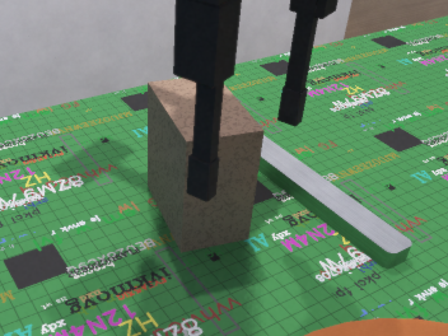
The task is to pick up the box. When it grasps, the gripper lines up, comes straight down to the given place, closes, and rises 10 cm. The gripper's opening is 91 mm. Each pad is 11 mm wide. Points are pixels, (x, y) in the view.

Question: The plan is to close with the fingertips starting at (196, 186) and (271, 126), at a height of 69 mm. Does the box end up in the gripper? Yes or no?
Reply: No
